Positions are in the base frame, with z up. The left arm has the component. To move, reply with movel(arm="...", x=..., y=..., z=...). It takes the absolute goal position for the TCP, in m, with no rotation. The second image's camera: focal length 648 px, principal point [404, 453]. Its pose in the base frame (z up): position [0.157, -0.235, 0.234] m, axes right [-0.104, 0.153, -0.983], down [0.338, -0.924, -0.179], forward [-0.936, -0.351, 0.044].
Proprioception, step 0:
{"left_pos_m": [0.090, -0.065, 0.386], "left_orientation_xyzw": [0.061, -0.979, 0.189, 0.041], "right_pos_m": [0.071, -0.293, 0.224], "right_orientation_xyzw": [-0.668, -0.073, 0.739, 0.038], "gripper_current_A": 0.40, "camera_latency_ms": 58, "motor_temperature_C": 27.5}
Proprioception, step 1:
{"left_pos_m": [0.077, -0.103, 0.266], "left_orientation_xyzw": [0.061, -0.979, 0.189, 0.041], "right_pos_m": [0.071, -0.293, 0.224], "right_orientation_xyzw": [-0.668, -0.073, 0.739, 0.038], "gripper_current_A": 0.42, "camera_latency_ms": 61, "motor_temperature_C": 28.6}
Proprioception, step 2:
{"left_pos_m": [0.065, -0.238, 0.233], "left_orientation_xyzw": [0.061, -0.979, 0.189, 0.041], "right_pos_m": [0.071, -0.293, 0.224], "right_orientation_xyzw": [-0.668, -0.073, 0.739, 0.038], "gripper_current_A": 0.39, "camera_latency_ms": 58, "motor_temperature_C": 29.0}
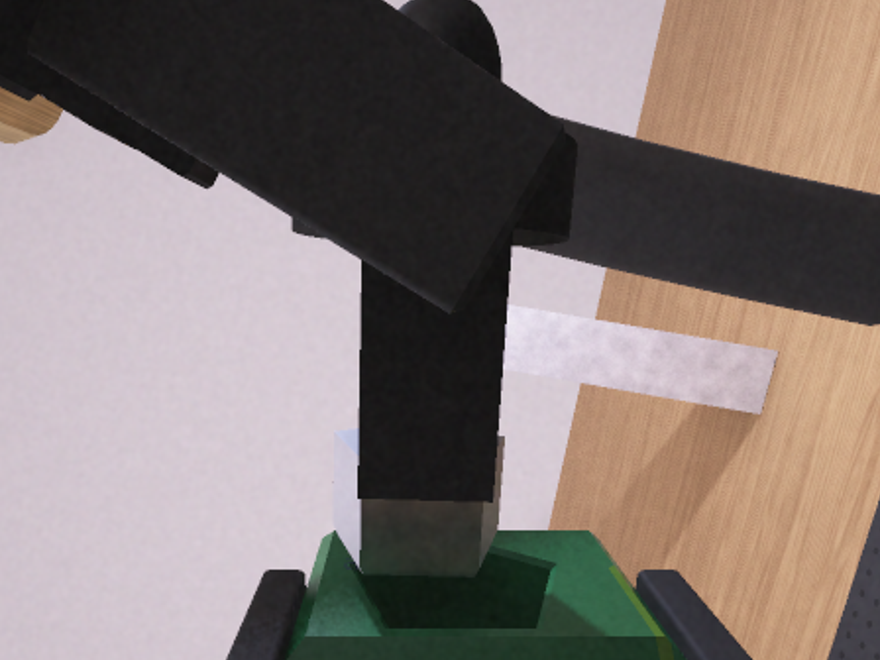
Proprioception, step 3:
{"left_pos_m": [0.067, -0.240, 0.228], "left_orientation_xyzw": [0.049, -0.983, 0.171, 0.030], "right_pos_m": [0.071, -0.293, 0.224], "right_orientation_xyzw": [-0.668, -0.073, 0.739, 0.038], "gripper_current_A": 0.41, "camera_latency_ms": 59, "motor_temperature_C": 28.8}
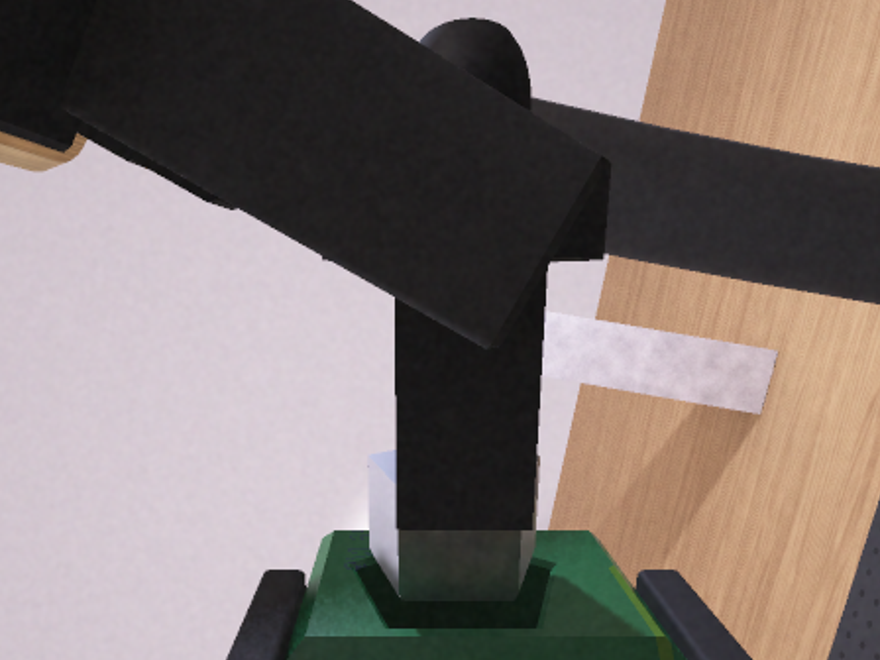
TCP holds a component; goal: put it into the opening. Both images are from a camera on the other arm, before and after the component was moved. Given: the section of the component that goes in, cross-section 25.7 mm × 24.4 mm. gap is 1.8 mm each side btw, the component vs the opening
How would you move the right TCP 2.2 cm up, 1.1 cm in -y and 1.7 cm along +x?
movel(arm="right", x=0.088, y=-0.304, z=0.246)

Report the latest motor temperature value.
28.8 C
